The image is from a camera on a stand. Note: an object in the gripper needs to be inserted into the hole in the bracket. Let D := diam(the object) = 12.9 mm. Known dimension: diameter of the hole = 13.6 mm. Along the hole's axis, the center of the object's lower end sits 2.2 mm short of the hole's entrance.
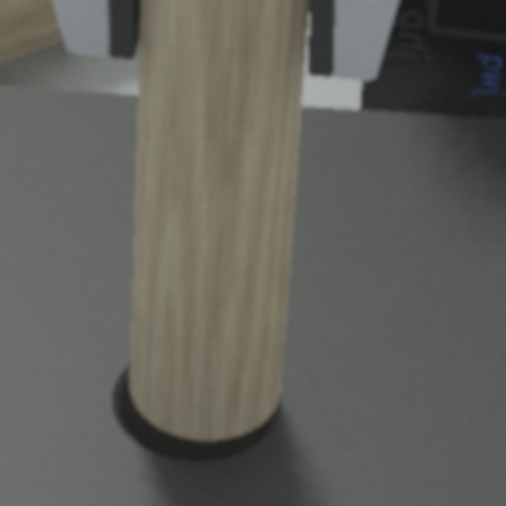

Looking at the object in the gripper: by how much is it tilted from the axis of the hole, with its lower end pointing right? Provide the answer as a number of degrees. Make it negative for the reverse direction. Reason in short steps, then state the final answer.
Lower end at (205,385)
30 mm back along its center line: (218,117)
If it were straight, that would be at (212,116)
The difference has a component of 7.0 px right
At about 12.64 px/mm, that's 7.0 / 12.64 = 0.6 mm
Its top leans asin(0.6 / 30) = 1° that way, so its lower end points left
Final answer: -1
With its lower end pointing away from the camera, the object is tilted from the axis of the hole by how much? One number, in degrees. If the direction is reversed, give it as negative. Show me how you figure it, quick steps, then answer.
If it were straight, the object would be seen about 45° from end-on
It's seen about 45° from end-on
Its top leans 45 - 45 = 0°
Final answer: 0
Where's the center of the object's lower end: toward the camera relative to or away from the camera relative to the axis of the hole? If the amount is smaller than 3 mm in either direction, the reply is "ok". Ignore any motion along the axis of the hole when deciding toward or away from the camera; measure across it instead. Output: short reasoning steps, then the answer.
Lower end at (205,385), hole at (196,400)
Gap along the axis ≈ 2.2 mm
Pushed straight in, it lands at (205,404)
Its miss has a component of 3.7 px toward the camera
Scale that way ≈ 8.25 px/mm
Offset = 3.7 / 8.25 = 0.4 mm
Final answer: ok
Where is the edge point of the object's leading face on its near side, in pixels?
(204,440)
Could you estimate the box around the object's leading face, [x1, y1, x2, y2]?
[130, 333, 280, 440]
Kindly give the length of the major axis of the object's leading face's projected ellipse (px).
151 px
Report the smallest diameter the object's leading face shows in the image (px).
106 px
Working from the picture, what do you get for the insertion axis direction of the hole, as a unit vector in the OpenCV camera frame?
[0.01, 0.66, 0.76]
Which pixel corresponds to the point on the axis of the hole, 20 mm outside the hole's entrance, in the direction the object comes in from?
(200,227)
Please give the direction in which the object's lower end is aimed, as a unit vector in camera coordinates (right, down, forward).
[-0.01, 0.65, 0.76]
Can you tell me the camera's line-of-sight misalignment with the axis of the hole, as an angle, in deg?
45°
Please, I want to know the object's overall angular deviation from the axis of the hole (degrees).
1°
